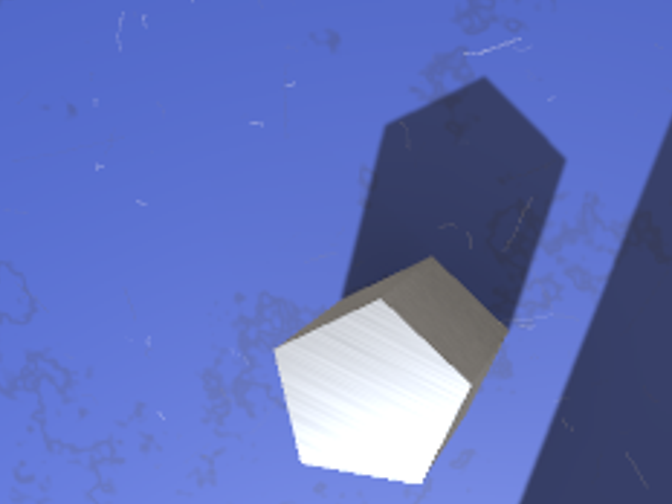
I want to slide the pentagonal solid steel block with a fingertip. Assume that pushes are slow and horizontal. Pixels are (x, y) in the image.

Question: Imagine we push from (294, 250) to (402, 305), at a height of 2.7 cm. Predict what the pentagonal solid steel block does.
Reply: It slides, and turns clockwise by about 25° (seen from above).
